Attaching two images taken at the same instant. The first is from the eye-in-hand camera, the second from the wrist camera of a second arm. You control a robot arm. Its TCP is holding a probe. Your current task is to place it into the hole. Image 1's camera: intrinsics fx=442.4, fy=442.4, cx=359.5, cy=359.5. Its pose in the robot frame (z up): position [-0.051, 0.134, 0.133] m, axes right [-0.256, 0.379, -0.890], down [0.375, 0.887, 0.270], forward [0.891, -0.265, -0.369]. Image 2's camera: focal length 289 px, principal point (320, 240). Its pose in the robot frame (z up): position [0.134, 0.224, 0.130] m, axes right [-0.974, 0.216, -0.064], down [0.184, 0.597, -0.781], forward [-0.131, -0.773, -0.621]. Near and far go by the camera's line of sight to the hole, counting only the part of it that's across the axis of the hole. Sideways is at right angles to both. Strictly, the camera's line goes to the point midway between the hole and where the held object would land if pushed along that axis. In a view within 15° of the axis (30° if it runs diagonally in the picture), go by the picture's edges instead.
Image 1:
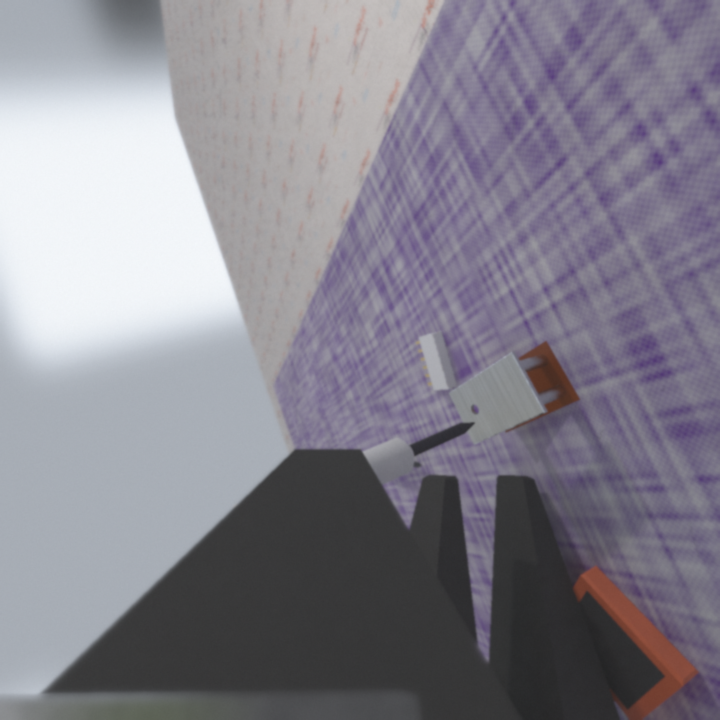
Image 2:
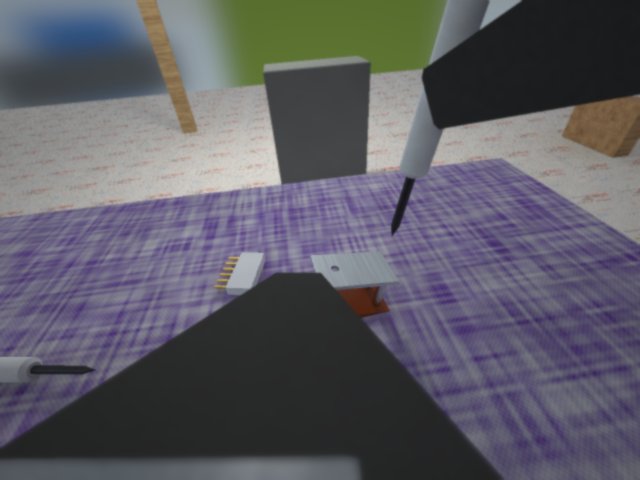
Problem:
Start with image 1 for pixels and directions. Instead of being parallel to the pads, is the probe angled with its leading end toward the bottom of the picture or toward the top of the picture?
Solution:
up
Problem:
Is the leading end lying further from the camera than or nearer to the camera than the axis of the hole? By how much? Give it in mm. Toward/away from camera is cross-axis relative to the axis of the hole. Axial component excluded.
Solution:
nearer, 22.2 mm
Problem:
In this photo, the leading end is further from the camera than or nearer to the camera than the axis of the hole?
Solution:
nearer
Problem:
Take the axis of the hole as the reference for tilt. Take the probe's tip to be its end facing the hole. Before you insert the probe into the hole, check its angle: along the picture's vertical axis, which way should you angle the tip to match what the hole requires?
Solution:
Down
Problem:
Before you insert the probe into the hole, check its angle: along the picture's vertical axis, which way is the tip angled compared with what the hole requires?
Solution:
Up
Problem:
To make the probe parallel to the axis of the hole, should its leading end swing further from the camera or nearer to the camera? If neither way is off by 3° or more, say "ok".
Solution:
ok
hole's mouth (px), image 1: (474, 409)
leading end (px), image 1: (474, 422)
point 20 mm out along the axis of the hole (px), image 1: (440, 422)
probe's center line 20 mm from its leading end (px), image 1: (431, 441)
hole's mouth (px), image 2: (335, 268)
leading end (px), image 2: (391, 235)
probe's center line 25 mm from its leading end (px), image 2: (407, 187)
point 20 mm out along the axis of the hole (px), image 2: (341, 236)
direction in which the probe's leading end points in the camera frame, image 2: [-0.10, 0.78, 0.62]
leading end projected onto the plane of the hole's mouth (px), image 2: (379, 274)
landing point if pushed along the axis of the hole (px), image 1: (518, 405)
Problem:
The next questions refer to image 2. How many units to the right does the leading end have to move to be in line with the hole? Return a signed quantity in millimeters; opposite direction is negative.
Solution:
-22.2
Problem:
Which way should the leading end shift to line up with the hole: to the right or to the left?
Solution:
left
